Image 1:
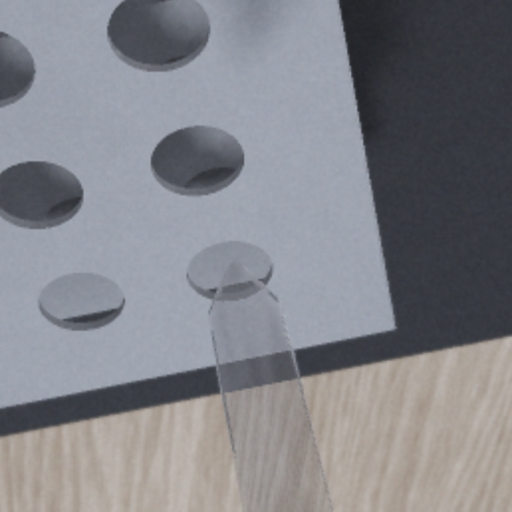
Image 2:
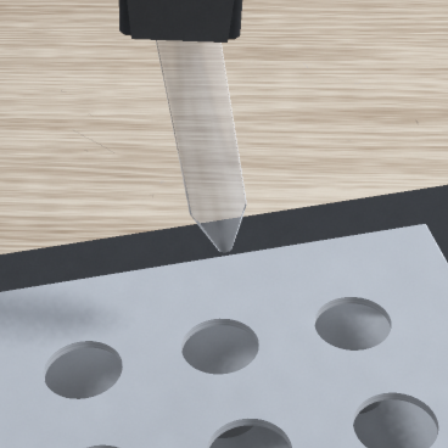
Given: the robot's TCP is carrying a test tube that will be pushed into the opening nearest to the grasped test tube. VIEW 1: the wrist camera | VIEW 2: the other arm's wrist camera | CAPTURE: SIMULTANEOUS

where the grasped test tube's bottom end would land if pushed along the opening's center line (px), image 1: (221, 168)
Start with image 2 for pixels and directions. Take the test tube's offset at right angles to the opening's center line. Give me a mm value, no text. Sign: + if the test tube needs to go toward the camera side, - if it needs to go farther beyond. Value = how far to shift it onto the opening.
3.1
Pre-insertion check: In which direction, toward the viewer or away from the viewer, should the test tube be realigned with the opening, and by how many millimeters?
Toward the viewer, 3.1 mm
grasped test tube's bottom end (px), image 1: (234, 268)
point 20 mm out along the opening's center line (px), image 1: (209, 277)
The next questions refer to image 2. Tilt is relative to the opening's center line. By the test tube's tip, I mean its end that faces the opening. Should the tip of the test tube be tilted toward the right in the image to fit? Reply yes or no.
no
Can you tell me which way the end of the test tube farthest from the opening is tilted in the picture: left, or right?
Left
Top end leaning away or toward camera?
away
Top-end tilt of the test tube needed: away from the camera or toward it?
The top end needs tilting 3° toward the camera.
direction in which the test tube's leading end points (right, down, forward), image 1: [-0.12, -0.50, 0.86]
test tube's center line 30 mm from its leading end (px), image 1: (280, 475)
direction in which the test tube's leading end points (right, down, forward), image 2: [0.14, 0.81, 0.57]
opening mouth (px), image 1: (197, 161)
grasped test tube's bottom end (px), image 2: (225, 248)
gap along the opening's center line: 17.6 mm
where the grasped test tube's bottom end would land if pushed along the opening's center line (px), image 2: (229, 331)
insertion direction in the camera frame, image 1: [-0.07, -0.59, 0.81]
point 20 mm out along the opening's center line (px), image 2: (214, 249)
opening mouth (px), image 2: (220, 345)
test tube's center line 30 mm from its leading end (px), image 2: (194, 73)
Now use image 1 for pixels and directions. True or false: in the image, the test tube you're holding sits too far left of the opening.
False
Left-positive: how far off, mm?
-3.1 mm
